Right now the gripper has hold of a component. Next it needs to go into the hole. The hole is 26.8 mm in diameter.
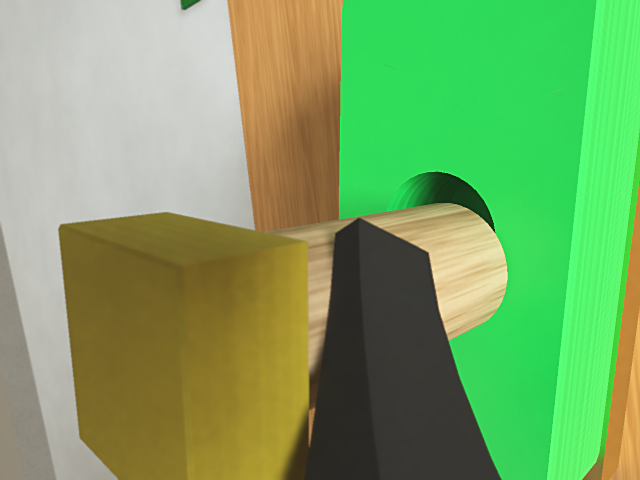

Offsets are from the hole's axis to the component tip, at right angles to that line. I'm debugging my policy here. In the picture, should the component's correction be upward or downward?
Upward
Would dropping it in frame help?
No
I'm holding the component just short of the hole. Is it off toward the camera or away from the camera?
It's off toward the camera.
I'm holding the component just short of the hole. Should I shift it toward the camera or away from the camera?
I should shift it away from the camera.
